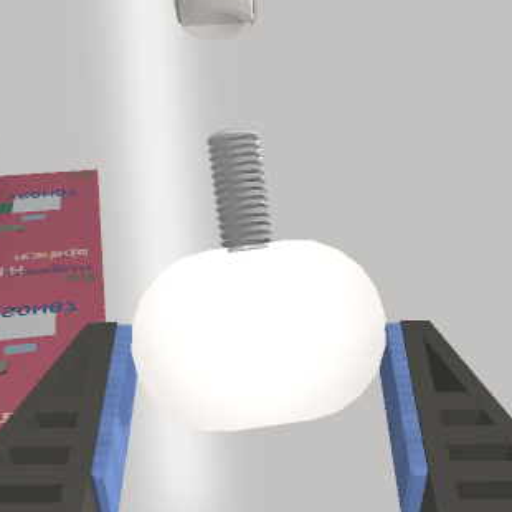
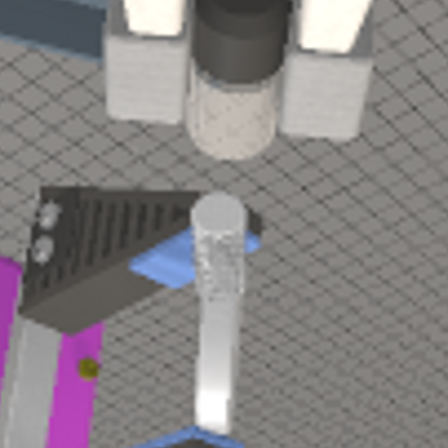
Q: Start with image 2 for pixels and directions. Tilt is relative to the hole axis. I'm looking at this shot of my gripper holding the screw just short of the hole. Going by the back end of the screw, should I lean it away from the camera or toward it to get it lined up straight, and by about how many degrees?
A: Away from the camera, 5°
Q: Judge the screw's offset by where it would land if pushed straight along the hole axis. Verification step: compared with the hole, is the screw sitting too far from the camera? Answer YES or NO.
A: NO
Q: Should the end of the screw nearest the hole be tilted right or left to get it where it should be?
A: right
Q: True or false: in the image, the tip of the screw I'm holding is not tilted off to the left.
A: False
